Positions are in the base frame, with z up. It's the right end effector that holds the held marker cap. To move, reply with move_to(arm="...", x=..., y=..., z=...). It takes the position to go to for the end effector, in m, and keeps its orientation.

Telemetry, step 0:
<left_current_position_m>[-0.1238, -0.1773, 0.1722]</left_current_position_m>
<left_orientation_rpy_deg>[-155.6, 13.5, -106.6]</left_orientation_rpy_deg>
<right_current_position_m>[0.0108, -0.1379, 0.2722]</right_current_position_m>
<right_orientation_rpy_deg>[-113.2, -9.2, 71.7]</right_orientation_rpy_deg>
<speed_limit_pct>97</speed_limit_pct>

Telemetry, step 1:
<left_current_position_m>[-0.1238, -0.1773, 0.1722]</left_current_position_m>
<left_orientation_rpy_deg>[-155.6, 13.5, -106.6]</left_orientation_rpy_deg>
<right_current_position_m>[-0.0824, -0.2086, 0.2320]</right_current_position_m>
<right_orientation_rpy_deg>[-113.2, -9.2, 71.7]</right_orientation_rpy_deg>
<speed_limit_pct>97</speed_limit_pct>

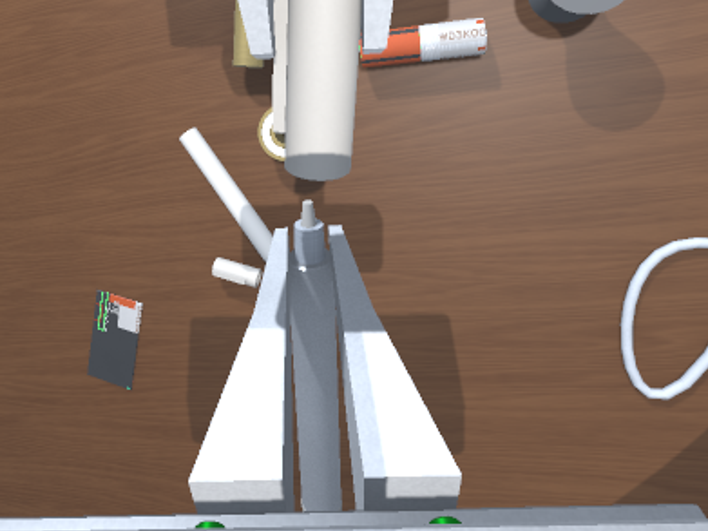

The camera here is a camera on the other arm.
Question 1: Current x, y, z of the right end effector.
[-0.0824, -0.2086, 0.2320]
